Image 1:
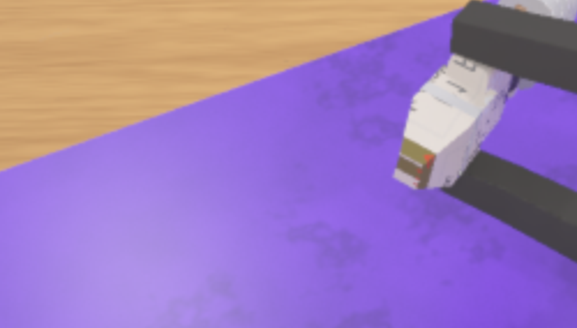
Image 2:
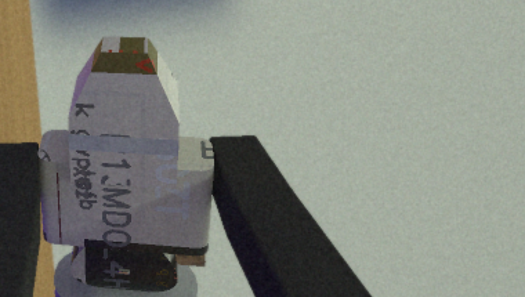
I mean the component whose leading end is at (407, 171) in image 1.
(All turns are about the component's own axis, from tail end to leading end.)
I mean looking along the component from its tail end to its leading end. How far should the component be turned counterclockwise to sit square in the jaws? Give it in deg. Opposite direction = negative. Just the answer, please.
-9.1
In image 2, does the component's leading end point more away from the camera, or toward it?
Toward
